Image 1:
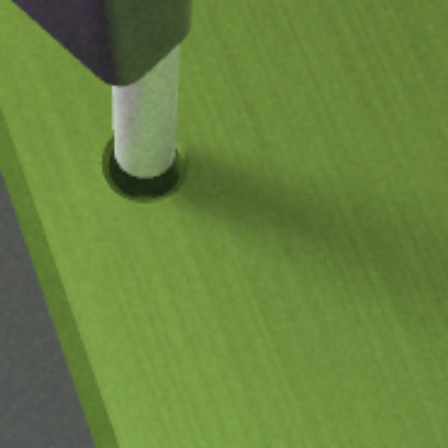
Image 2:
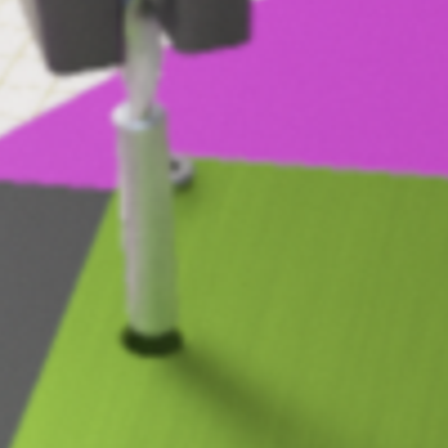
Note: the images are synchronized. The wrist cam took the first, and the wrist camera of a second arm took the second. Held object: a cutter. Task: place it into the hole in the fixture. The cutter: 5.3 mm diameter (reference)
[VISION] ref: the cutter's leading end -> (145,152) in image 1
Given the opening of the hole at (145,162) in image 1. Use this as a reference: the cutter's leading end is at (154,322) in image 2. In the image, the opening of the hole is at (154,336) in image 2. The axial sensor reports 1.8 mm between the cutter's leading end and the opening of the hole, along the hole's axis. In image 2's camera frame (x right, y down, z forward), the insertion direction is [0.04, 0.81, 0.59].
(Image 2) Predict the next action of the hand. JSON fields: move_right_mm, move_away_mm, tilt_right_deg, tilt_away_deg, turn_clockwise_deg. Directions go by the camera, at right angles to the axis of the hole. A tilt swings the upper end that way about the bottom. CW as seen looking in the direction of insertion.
{"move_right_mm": -0.1, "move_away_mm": -0.2, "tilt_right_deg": 0, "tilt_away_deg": 0, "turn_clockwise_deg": 0}
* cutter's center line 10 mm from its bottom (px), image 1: (145,101)
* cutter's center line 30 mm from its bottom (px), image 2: (138,81)
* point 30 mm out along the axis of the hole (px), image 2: (138,96)
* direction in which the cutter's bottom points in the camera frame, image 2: [0.04, 0.81, 0.59]
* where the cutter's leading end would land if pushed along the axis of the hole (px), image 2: (155,335)
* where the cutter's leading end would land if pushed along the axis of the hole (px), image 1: (145,160)
